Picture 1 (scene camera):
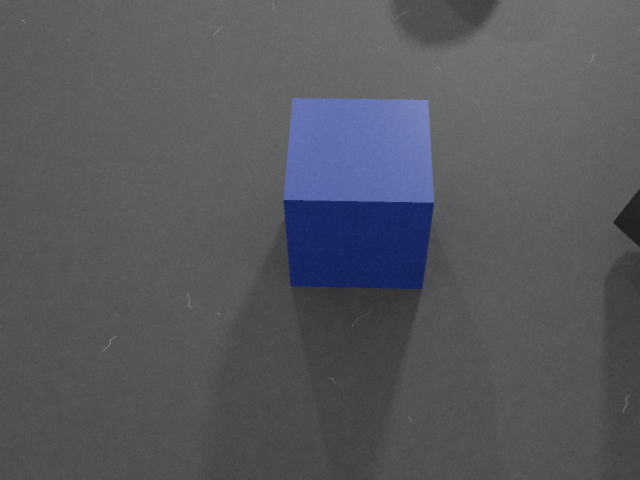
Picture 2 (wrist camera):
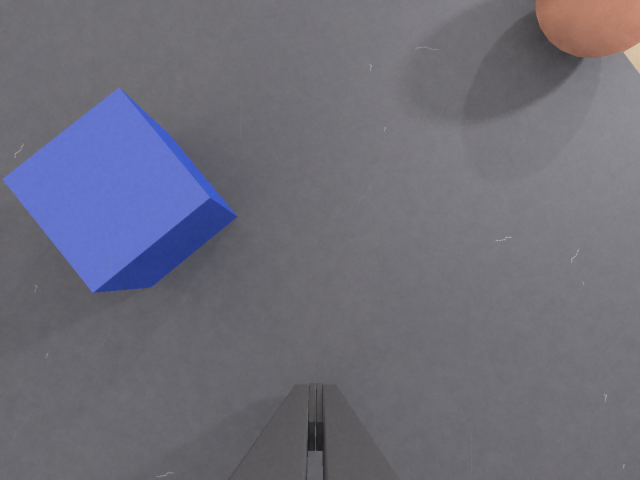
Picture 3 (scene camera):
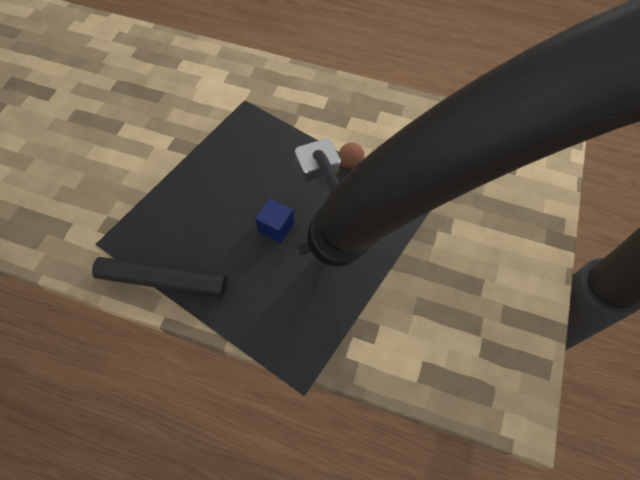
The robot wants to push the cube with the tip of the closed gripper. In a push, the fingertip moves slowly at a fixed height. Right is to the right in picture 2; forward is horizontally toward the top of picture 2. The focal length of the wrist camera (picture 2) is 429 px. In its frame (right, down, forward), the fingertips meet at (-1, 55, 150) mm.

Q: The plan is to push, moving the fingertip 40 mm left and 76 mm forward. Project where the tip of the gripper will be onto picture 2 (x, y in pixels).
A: (204, 181)

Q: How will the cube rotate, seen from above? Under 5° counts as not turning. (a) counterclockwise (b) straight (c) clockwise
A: a

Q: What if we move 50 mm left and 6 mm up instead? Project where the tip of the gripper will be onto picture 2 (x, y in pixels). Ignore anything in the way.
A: (165, 402)
